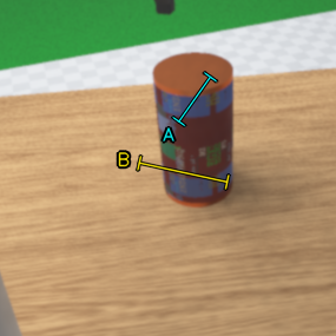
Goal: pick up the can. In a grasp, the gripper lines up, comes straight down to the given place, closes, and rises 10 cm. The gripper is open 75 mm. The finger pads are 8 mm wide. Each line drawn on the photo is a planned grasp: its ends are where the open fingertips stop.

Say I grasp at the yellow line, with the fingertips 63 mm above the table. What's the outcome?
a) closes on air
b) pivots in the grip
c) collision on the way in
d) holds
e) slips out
a
